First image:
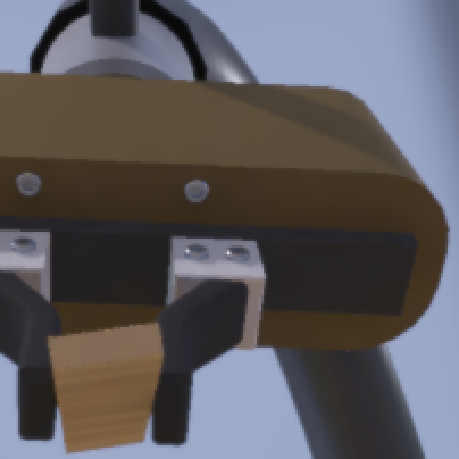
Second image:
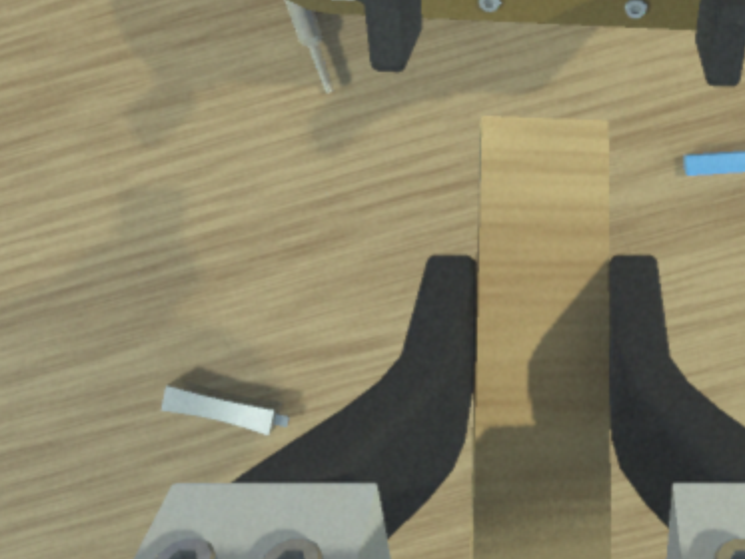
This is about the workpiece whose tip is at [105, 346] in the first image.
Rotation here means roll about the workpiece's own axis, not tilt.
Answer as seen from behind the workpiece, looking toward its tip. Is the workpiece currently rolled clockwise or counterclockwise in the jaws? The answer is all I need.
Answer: Clockwise
